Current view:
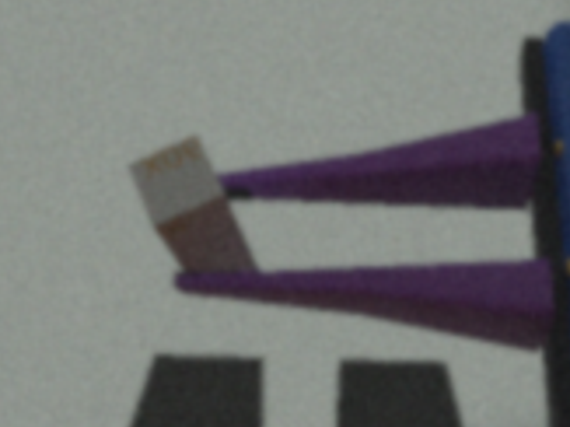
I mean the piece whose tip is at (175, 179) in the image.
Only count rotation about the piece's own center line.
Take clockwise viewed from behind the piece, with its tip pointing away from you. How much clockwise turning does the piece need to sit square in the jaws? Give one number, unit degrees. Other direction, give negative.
-27
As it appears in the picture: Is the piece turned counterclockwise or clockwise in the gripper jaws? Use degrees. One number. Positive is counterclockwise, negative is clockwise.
+27
